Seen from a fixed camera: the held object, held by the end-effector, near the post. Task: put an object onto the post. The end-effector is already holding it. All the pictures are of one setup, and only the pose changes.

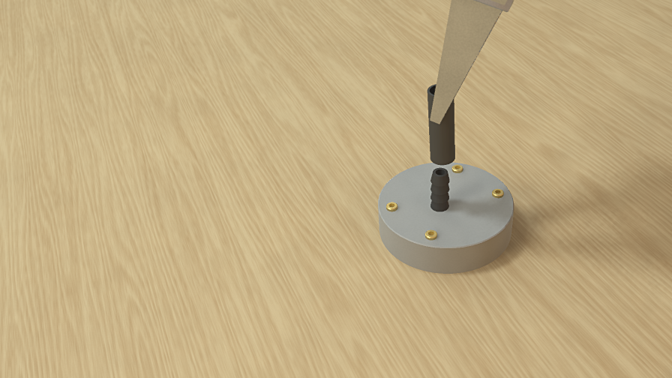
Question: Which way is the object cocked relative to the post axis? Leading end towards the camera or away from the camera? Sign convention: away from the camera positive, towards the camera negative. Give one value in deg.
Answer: -1

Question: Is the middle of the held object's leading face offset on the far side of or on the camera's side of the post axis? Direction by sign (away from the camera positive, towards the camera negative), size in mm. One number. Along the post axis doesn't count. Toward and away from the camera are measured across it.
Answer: -3.3

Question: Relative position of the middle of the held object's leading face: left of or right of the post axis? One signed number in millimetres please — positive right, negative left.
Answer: 1.1

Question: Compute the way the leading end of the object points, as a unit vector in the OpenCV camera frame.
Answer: [0.12, 0.79, 0.60]

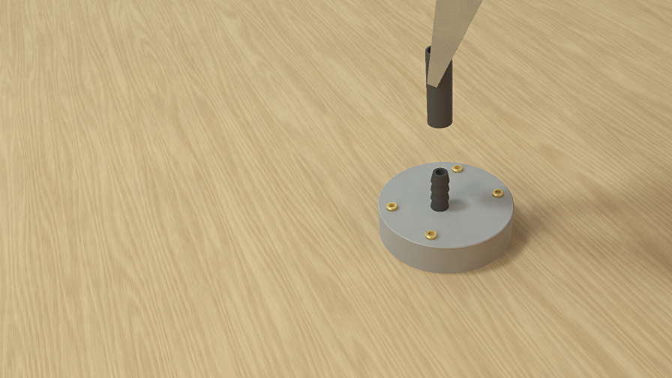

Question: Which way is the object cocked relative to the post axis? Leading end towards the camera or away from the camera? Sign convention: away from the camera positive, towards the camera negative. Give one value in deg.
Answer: 0

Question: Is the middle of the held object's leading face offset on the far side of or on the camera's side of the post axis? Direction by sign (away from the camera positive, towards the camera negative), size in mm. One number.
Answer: 4.0

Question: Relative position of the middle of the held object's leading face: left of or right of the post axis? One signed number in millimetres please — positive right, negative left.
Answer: -0.6

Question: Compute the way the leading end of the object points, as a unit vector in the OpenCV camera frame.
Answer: [0.11, 0.79, 0.61]
